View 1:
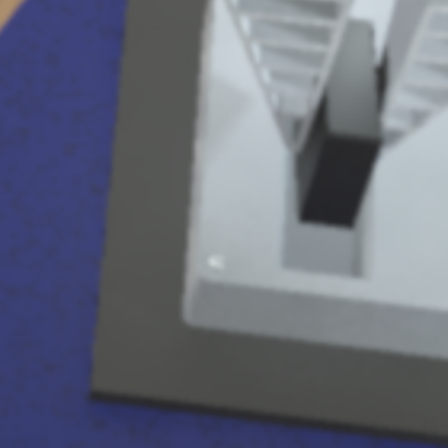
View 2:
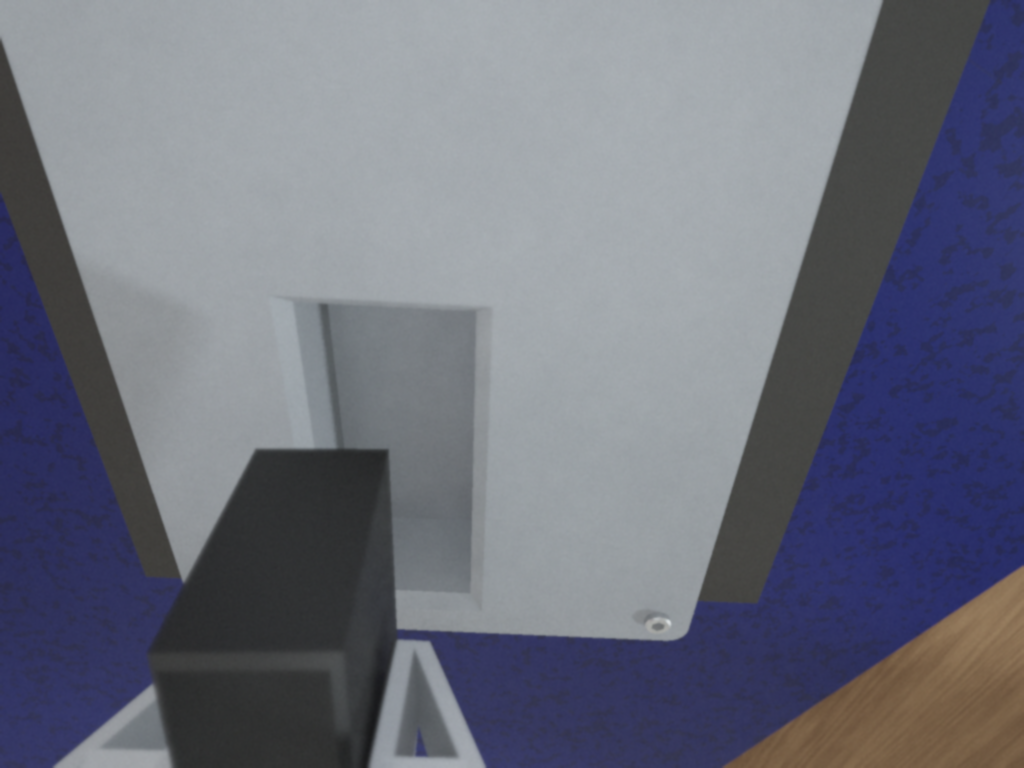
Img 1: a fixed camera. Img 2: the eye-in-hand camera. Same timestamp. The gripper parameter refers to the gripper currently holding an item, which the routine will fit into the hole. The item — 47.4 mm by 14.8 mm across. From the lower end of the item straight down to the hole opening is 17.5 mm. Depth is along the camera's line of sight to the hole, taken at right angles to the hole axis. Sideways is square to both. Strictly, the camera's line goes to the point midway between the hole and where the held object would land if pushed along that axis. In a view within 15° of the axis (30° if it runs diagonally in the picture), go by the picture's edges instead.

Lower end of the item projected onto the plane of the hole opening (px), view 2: [361, 506]
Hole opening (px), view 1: [326, 184]
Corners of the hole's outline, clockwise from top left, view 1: [290, 98], [368, 108], [364, 275], [283, 265]
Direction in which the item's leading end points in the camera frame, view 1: [-0.10, 0.70, 0.71]
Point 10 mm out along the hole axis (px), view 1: [333, 165]
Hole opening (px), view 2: [393, 479]
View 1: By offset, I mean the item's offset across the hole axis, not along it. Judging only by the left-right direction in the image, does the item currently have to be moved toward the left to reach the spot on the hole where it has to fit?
No
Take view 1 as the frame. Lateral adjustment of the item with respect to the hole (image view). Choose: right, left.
Right
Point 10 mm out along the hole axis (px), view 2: [382, 535]
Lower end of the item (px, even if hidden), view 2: [338, 609]
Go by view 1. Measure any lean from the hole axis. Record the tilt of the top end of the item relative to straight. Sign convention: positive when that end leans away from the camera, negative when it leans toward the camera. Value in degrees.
14°
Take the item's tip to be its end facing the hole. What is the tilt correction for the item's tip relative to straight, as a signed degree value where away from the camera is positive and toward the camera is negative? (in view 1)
+14°
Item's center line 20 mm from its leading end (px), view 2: [305, 742]
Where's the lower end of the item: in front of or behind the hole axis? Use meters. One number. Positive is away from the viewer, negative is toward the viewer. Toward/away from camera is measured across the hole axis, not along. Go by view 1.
-0.0066
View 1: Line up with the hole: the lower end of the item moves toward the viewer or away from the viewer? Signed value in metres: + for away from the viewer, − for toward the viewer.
0.0066
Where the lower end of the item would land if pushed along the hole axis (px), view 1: [308, 200]
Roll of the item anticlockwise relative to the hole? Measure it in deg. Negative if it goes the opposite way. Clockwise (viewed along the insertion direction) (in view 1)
1
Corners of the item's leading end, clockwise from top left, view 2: [266, 451], [382, 451], [396, 740], [301, 741]
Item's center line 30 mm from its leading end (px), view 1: [347, 83]
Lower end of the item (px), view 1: [320, 165]
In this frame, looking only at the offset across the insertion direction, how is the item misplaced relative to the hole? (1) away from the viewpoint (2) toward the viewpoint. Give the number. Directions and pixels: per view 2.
1
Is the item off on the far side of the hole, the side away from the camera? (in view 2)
Yes
